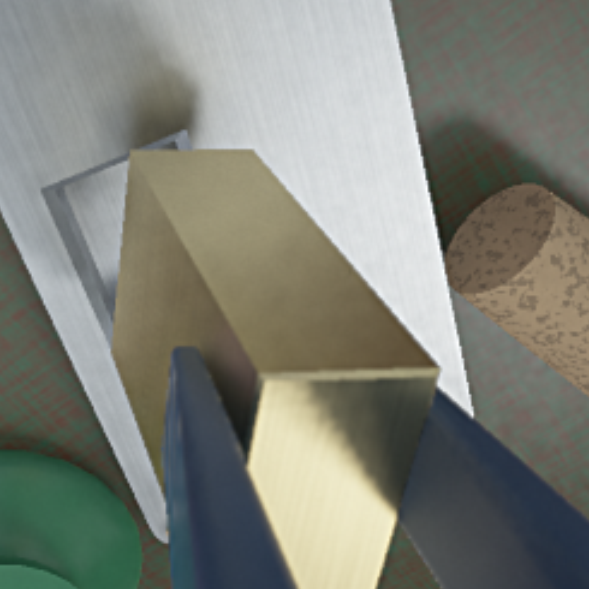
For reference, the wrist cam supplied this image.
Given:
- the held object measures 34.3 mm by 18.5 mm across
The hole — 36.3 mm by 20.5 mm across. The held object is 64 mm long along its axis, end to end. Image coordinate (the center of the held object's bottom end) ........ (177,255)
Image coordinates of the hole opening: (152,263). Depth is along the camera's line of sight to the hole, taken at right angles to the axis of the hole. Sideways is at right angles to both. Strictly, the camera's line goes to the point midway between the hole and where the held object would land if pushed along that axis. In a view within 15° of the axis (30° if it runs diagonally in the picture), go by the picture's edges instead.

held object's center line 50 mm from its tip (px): (277,436)
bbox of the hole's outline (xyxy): [55, 145, 240, 365]
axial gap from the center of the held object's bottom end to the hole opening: 10.5 mm
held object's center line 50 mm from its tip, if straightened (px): (243,455)
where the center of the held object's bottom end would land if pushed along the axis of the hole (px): (167,224)
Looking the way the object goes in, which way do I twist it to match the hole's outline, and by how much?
Counterclockwise, 25°
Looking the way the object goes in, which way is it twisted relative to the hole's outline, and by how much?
Clockwise, 25°
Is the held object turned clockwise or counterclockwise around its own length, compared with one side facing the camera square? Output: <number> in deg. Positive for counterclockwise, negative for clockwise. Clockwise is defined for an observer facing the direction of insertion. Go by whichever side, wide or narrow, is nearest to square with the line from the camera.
-32
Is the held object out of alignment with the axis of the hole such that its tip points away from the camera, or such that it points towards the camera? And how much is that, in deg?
away, 1°
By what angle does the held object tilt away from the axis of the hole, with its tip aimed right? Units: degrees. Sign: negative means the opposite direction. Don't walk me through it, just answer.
-5
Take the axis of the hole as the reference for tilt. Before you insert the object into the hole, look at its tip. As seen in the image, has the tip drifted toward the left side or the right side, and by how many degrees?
The left side, 5 degrees
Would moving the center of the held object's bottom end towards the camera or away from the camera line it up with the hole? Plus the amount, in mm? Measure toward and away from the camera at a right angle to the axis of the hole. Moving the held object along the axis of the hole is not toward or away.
away, 6.0 mm
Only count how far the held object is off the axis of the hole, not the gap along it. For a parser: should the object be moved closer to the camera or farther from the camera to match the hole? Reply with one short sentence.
It should be moved farther from the camera.
